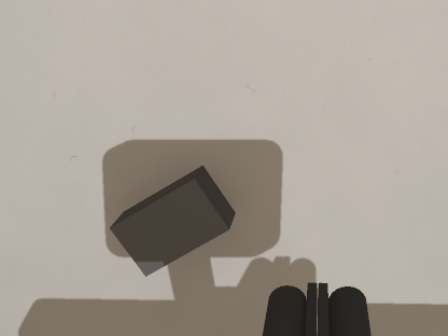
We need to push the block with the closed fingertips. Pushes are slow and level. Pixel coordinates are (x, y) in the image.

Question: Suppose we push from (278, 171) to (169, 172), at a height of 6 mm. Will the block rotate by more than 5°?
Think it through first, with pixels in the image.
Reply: In the image, it goes mostly left.
The center of mass is at (174, 220).
The push's line passes above the center of mass.
Pushing left, above the center of mass, turns it counterclockwise.
Answer: Yes
